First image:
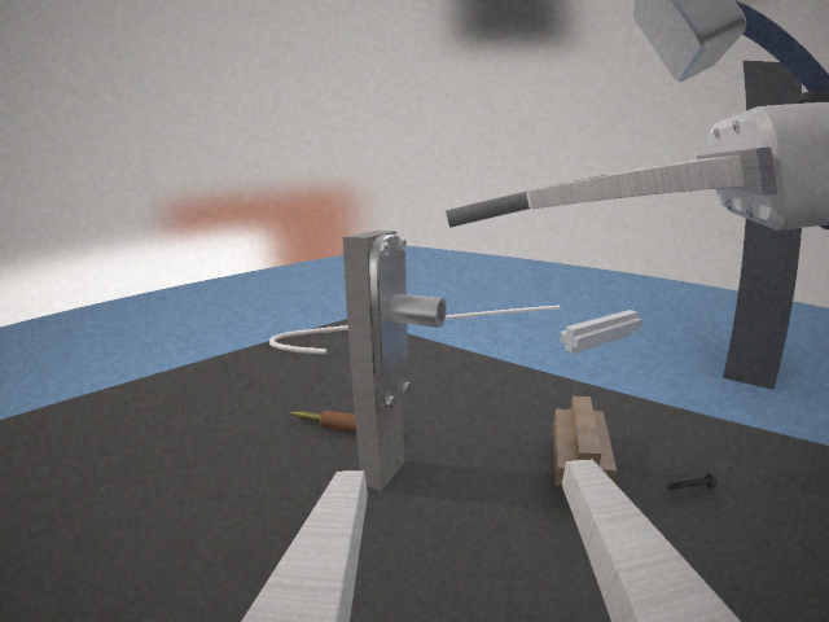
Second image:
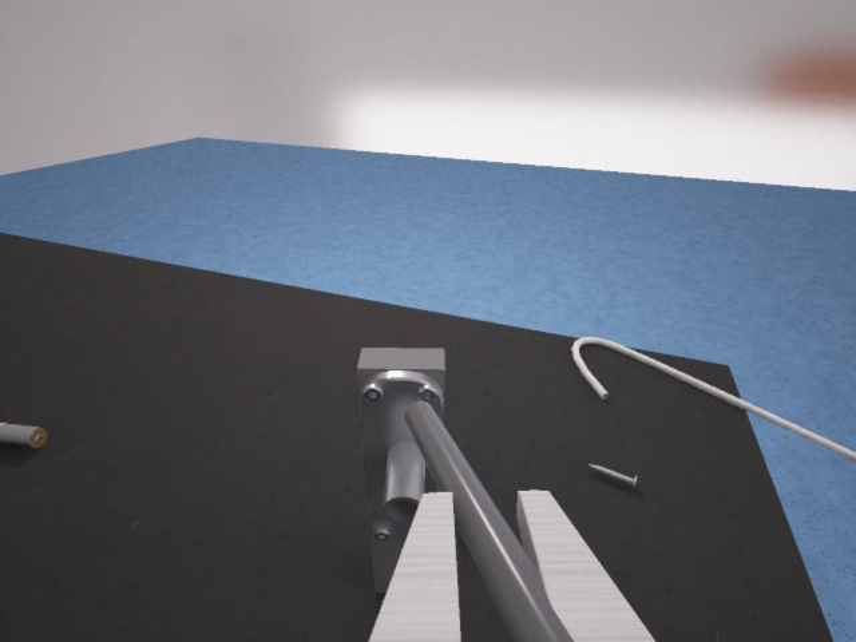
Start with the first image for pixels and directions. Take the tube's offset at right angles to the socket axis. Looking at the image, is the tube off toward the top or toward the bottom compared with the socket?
It's off toward the top of the image.
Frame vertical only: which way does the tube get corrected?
Toward the bottom
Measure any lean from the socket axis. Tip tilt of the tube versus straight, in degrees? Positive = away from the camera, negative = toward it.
-14°
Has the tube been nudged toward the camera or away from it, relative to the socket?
Toward it
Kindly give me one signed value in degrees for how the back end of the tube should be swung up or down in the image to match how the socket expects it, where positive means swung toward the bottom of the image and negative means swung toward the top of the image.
+17°
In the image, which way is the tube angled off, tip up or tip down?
Tip down
